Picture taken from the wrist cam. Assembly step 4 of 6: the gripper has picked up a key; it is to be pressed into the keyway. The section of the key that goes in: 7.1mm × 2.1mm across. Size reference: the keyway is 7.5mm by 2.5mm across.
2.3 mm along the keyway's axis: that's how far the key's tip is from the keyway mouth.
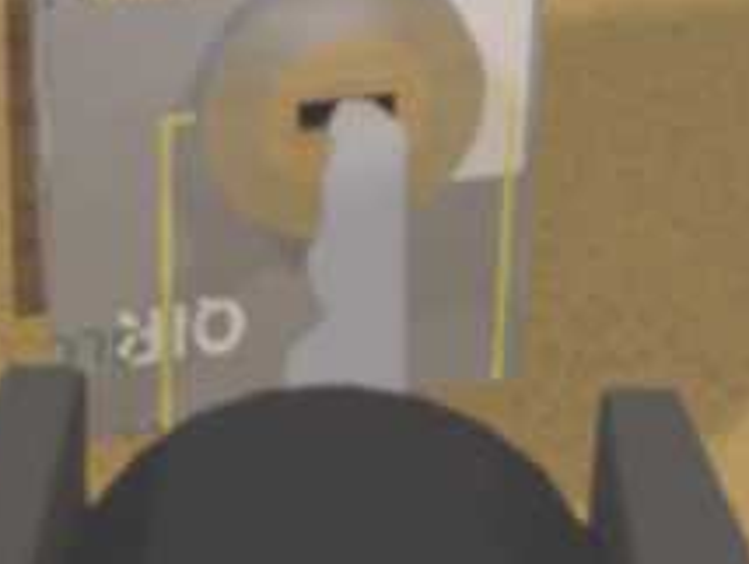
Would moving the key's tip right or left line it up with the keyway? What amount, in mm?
Left, 1 mm

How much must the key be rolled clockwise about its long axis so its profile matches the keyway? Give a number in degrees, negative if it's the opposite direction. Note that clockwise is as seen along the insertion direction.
0

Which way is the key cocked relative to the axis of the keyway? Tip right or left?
Right

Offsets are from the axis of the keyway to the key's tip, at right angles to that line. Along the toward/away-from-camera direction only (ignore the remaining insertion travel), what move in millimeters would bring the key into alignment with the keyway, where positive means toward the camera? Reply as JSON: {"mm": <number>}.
{"mm": -1}

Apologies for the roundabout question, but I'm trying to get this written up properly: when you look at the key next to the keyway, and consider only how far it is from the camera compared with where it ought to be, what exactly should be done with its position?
Move it farther from the camera
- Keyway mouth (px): x=347, y=111
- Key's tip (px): x=355, y=112
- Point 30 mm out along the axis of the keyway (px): x=460, y=399
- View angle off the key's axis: 35°
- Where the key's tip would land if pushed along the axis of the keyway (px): x=348, y=95
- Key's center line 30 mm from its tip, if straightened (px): x=474, y=408
